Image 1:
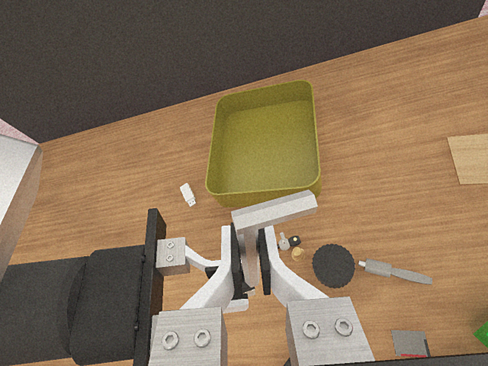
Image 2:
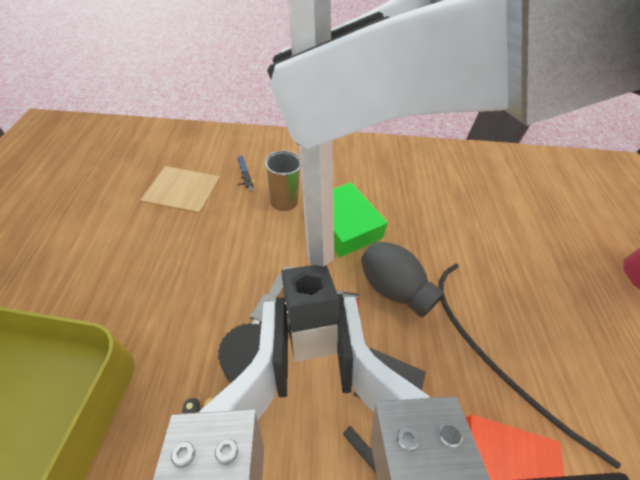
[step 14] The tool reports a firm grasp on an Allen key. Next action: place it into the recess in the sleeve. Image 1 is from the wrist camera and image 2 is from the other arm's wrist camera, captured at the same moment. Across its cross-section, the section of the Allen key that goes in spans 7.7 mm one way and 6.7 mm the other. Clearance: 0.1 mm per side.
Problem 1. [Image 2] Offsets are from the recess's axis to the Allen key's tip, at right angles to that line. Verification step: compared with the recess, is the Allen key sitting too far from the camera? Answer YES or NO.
YES
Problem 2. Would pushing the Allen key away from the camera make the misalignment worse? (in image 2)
Yes
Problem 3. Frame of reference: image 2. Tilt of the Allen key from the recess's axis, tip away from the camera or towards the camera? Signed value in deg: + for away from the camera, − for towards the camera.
0.2
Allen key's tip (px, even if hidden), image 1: (252, 280)
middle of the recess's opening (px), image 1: (238, 276)
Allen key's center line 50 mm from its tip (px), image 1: (248, 238)
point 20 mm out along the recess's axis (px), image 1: (234, 263)
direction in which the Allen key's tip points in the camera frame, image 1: [0.07, 0.57, 0.82]
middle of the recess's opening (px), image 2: (308, 282)
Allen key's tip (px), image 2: (320, 258)
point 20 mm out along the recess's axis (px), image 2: (305, 218)
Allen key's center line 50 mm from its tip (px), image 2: (311, 52)
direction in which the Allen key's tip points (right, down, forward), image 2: [0.05, 0.78, 0.63]
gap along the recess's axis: 2 mm
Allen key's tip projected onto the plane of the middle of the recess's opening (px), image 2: (320, 263)
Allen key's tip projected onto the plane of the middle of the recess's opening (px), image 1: (252, 281)
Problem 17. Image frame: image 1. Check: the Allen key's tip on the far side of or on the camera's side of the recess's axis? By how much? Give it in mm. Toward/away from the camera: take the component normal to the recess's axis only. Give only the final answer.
camera's side, 4 mm
